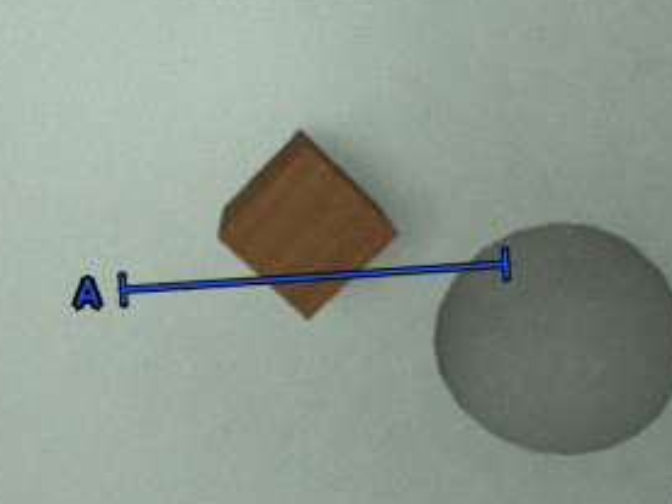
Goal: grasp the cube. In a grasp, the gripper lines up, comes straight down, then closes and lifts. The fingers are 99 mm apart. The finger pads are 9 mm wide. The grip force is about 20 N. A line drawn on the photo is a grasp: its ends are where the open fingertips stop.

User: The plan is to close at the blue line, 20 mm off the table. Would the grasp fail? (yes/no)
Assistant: yes
